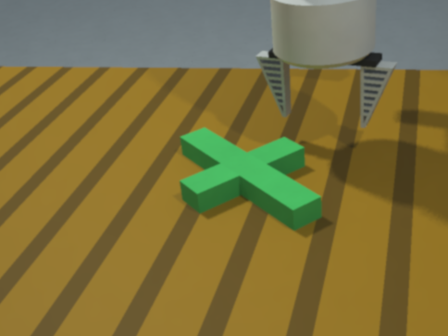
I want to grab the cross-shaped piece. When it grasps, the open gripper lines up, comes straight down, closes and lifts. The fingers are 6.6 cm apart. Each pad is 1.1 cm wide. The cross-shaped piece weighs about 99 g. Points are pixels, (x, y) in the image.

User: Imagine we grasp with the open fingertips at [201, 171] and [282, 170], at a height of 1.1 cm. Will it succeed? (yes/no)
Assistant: yes
